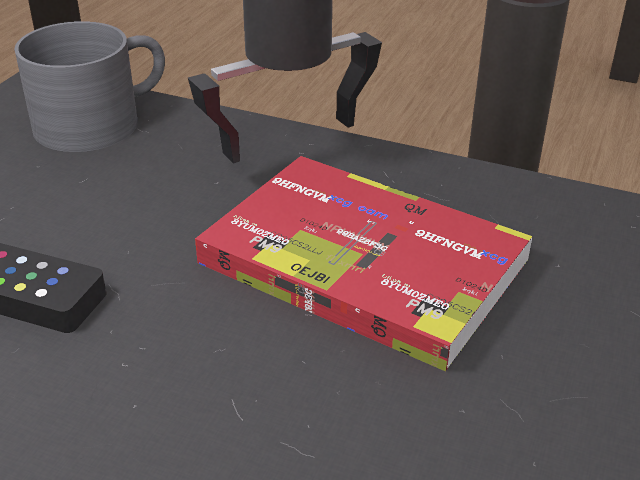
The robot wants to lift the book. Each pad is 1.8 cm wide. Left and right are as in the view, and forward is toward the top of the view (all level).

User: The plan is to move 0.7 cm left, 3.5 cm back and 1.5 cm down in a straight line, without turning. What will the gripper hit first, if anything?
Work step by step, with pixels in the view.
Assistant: Path of the gripper's tip: (289, 139) to (279, 179)
Height above the table: 2.9 cm to 1.4 cm
Nothing is in the way.
Answer: Nothing
